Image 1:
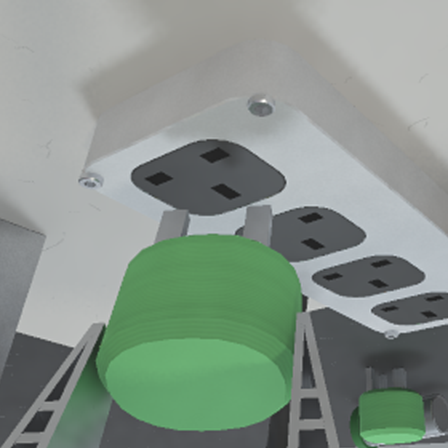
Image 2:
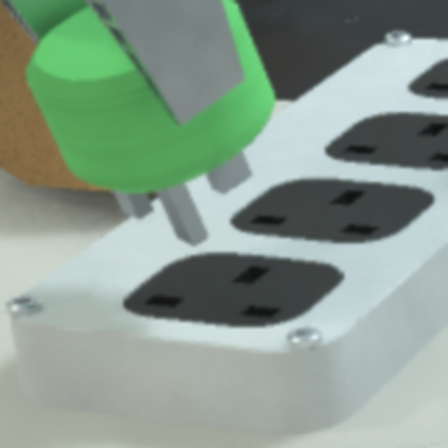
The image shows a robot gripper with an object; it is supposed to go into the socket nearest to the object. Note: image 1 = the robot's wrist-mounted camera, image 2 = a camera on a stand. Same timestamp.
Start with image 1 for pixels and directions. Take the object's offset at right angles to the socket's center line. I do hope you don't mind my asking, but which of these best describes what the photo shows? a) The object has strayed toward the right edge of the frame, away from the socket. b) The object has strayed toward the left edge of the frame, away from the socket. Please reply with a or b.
a
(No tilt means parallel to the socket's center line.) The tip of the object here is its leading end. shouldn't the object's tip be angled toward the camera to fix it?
yes
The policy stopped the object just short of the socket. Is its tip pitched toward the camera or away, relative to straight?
Its tip is pitched away from the camera.
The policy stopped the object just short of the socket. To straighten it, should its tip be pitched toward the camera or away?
Its tip should be pitched toward the camera.
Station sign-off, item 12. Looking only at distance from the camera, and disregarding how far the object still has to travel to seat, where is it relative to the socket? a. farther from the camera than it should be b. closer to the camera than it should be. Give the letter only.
b
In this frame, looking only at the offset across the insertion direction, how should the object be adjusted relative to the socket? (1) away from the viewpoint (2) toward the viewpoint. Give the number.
1
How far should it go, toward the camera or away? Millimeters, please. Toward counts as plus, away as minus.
-3 mm
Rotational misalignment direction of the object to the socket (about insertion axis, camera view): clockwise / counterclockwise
clockwise
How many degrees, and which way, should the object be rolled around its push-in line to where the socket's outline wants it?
31° counterclockwise.
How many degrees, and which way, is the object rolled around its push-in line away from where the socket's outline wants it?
31° clockwise.
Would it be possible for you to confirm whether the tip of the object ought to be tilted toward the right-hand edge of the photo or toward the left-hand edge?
It ought to be tilted toward the left-hand edge.
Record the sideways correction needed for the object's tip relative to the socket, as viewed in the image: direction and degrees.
Left, 3°
